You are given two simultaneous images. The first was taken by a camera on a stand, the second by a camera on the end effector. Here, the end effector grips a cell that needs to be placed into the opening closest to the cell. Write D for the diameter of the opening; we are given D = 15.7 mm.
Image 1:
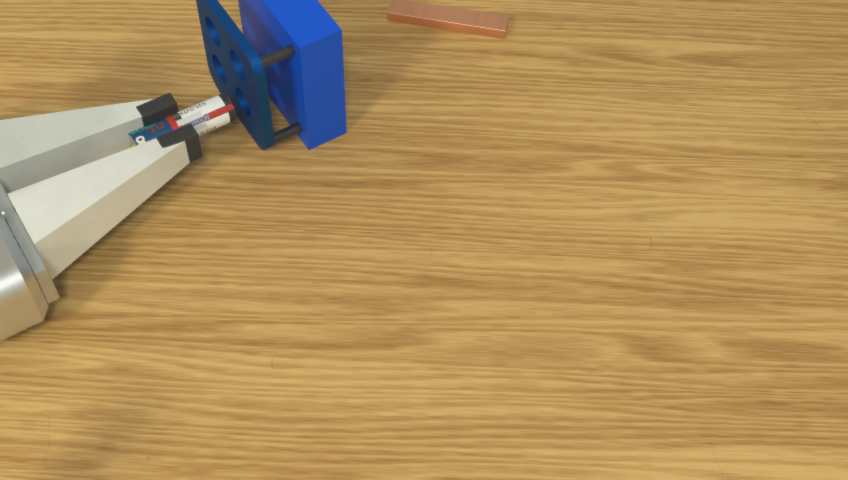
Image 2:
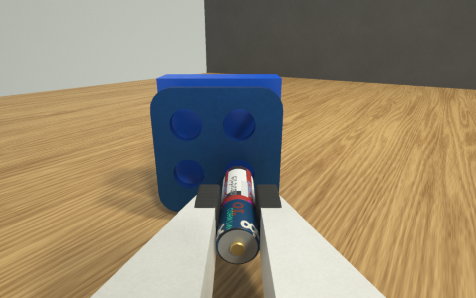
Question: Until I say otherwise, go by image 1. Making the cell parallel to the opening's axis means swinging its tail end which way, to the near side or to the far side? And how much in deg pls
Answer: 0.1 degrees to the near side
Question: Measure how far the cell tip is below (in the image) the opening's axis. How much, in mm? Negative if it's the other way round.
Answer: -1
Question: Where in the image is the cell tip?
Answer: (229, 106)
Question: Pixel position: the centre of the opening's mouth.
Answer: (243, 101)
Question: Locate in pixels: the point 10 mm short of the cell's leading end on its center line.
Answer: (211, 114)
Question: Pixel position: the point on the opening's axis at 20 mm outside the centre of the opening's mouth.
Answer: (206, 117)
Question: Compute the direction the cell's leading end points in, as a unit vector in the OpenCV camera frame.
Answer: [0.84, -0.43, 0.33]
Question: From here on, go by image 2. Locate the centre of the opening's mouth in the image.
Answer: (239, 174)
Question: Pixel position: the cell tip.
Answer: (238, 179)
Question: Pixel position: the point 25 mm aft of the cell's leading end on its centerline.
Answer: (238, 206)
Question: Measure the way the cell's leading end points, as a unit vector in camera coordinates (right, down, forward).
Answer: [0.00, -0.34, 0.94]
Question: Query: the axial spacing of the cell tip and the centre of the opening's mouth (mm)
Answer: 7
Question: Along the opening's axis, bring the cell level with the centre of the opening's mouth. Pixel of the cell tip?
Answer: (238, 173)
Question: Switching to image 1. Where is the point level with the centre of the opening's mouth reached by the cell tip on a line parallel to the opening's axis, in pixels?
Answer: (242, 100)
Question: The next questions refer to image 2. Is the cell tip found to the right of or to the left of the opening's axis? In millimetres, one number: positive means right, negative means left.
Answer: 0
